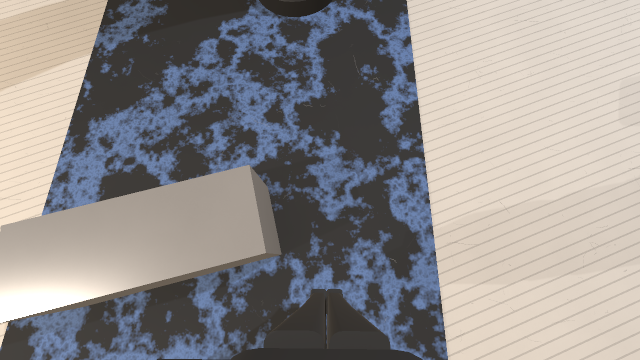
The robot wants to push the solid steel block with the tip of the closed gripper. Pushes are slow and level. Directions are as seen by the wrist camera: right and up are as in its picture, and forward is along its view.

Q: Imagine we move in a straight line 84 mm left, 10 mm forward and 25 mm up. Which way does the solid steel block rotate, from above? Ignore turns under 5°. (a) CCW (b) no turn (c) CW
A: a

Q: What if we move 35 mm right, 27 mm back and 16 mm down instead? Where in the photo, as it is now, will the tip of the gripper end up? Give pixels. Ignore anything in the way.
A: (396, 359)
